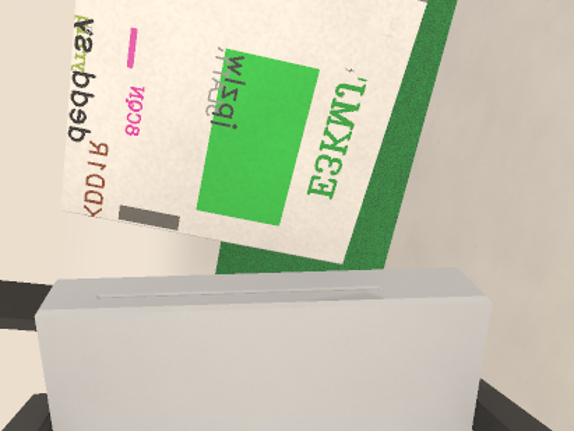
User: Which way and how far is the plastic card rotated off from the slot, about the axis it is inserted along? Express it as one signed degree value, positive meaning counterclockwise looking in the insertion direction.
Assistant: -2°
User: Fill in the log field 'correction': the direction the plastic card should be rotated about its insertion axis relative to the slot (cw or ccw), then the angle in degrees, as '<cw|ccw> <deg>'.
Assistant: ccw 2
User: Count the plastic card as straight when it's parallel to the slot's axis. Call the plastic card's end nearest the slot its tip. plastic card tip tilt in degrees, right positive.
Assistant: -13
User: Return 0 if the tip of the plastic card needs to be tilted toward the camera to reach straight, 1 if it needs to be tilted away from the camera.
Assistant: 0
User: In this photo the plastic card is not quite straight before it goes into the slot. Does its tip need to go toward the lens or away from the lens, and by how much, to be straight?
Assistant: Toward the lens, 7°
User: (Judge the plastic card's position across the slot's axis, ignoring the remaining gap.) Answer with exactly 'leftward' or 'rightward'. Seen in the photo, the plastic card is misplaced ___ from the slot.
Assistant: leftward
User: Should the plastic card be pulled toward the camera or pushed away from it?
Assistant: pulled
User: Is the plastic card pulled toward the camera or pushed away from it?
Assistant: pushed
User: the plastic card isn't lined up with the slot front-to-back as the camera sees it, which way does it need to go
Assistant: forward, toward the camera
